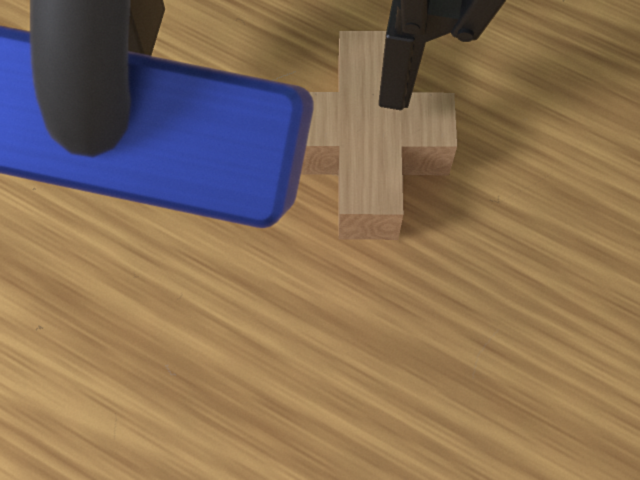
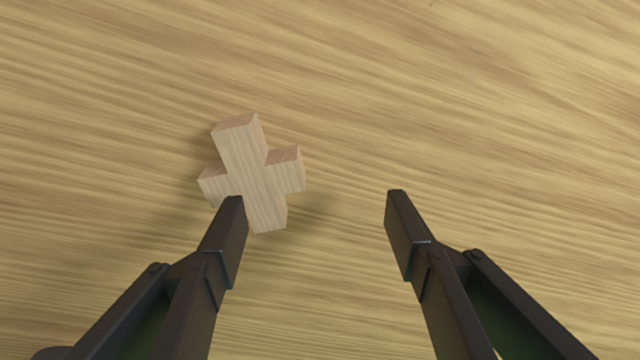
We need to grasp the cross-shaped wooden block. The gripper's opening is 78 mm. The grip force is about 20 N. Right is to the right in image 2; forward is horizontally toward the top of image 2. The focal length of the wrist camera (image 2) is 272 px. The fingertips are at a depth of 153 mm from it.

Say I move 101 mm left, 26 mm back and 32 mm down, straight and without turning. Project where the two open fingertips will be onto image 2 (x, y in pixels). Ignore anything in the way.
(114, 218) and (226, 213)

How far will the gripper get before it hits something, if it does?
About 64 mm
